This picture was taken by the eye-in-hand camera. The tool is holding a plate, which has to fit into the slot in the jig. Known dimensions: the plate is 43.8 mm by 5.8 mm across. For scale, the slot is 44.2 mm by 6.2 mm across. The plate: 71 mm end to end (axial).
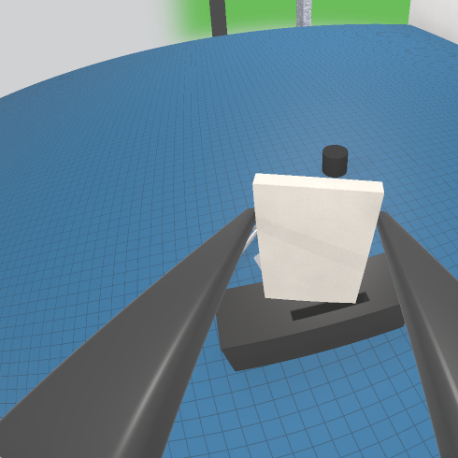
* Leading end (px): (310, 296)
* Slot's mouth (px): (330, 306)
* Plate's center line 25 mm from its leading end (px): (312, 265)
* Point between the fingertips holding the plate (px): (316, 213)
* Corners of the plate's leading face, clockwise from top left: (266, 288), (354, 293), (355, 303), (265, 298)
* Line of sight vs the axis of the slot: 31 deg
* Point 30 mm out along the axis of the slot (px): (331, 275)
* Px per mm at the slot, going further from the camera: 1.5
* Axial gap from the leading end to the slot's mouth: 24 mm
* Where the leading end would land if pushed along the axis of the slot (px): (311, 318)
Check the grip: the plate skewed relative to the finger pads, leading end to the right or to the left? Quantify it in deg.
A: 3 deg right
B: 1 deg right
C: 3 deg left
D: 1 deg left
C
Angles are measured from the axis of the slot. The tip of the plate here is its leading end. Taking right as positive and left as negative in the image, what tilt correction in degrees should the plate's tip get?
3°
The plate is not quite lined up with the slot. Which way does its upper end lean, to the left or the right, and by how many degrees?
To the right, 3°
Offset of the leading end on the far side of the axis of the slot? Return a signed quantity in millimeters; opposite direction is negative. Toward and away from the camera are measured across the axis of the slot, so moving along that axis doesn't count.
-8
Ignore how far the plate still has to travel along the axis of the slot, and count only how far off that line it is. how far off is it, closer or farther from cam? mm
closer, 8 mm
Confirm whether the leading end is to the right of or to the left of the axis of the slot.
Left
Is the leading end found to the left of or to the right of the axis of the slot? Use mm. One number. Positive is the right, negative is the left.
-10
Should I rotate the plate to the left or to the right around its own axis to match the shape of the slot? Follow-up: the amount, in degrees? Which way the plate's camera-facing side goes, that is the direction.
18 deg right
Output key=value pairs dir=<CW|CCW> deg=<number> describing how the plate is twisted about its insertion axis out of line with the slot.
dir=CW deg=18
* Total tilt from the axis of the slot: 3 deg
